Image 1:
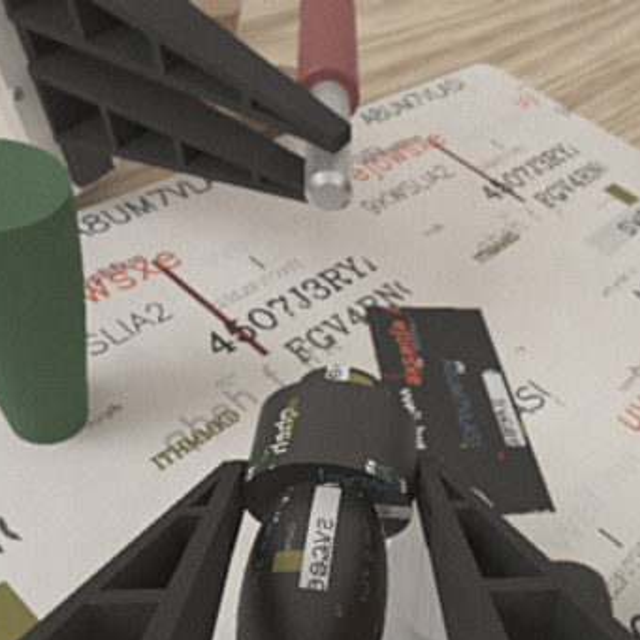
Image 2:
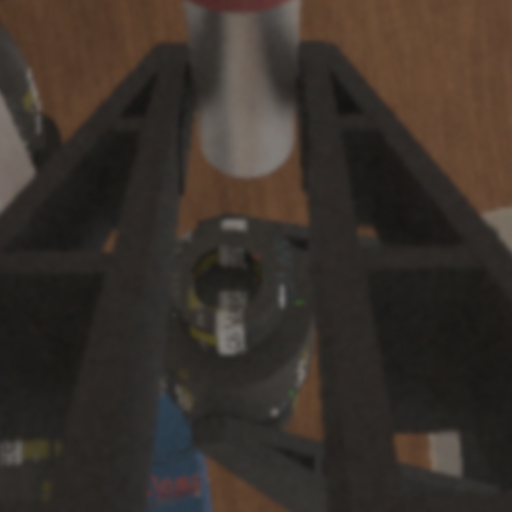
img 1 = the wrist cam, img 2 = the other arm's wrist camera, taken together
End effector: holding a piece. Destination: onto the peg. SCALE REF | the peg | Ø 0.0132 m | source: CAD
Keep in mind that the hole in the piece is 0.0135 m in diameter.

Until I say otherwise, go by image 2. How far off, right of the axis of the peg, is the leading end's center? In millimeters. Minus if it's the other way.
-4.7
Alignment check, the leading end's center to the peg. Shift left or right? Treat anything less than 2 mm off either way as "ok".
right
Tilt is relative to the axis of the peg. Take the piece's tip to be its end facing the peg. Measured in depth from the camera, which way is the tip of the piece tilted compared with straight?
Away from the camera
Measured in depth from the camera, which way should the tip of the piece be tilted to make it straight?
Toward the camera
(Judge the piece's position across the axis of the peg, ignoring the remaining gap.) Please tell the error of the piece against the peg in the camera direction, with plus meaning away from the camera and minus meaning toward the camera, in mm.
+3.0 mm
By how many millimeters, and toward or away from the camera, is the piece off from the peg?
3.0 mm away from the camera.
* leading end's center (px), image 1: (343, 395)
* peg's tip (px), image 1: (329, 197)
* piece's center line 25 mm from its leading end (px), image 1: (329, 489)
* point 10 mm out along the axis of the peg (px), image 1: (329, 221)
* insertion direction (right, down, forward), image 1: [-0.05, -0.83, 0.55]
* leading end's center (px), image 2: (226, 278)
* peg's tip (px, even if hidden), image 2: (247, 139)
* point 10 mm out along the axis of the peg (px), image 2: (248, 169)
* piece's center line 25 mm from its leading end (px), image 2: (232, 334)
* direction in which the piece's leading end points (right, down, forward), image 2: [0.00, -0.64, -0.77]
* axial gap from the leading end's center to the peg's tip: 64.3 mm
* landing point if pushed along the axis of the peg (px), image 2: (212, 122)
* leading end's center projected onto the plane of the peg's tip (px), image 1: (339, 212)
